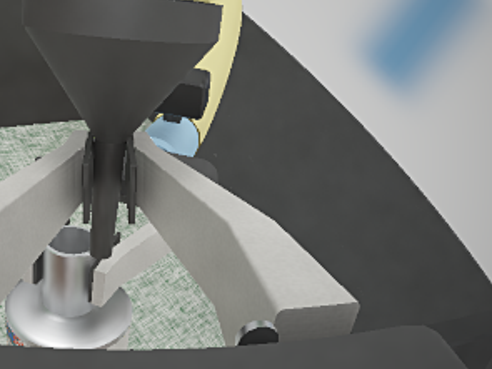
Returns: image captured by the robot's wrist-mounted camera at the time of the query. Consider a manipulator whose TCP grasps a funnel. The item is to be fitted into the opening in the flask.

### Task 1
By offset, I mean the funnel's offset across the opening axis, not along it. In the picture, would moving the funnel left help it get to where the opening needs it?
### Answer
Yes
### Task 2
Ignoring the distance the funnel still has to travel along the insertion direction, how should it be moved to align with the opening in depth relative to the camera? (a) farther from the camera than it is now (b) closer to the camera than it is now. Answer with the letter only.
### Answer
a
